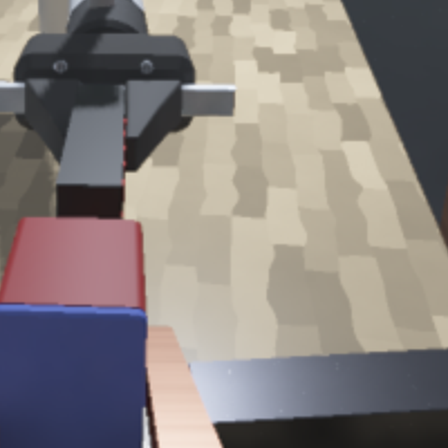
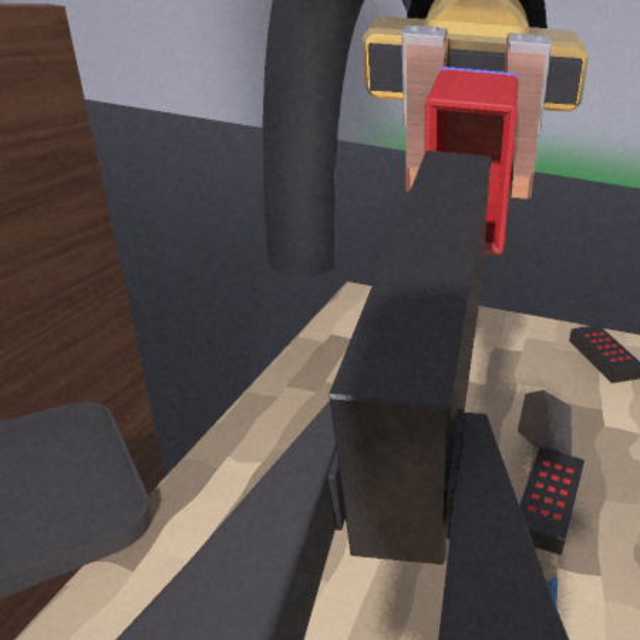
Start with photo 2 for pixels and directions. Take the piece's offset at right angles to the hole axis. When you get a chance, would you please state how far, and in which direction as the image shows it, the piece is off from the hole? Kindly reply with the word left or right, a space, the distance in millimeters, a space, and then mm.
left 1 mm
